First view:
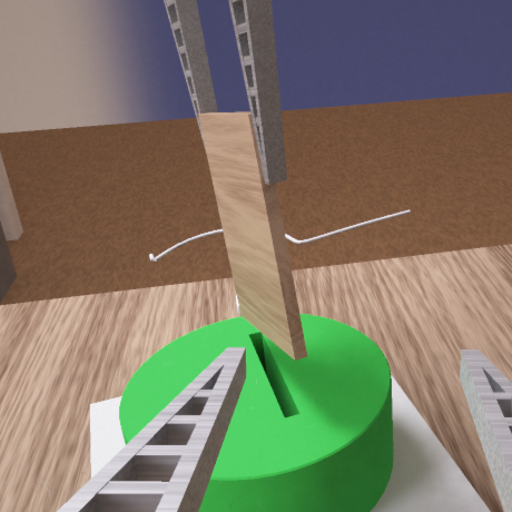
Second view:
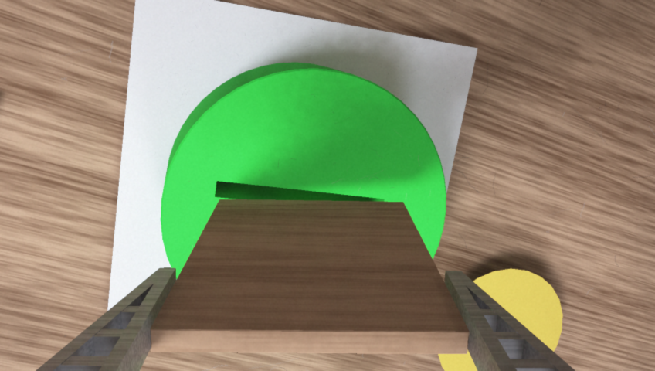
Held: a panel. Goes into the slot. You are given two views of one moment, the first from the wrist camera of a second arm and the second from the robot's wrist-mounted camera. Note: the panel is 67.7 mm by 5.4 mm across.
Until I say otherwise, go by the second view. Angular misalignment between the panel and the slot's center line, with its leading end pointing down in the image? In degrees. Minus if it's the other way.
0
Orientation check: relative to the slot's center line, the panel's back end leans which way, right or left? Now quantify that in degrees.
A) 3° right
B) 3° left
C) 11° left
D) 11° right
C
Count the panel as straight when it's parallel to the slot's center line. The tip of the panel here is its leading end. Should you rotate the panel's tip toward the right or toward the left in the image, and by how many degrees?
Toward the left, 11°
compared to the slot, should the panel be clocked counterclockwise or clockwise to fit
clockwise
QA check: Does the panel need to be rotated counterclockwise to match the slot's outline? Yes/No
No
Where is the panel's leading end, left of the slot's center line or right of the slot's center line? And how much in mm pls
right, 0.2 mm
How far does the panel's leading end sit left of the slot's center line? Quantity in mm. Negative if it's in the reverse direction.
-0.2
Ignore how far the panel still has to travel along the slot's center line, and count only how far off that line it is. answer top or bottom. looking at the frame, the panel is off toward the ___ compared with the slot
top
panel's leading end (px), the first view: x=271, y=334
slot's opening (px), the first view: x=271, y=370
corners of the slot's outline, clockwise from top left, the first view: x=248, y=334, x=261, y=331, x=300, y=413, x=284, y=418
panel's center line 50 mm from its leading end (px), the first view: x=249, y=225
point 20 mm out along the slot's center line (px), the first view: x=267, y=332
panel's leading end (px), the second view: x=311, y=207
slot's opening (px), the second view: x=302, y=198
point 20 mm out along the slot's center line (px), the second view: x=311, y=212
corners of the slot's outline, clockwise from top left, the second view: x=216, y=180, x=384, y=198, x=381, y=214, x=214, y=197
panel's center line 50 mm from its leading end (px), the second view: x=311, y=259
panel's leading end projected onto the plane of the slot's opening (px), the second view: x=302, y=194
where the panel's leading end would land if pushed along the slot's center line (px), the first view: x=275, y=369
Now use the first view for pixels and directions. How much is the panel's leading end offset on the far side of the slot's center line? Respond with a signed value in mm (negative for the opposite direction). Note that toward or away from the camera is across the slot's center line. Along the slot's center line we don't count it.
0.4
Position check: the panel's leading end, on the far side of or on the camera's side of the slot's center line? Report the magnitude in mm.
far side, 0.4 mm
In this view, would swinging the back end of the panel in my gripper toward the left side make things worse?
Yes
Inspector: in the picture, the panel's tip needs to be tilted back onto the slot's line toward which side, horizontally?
Left
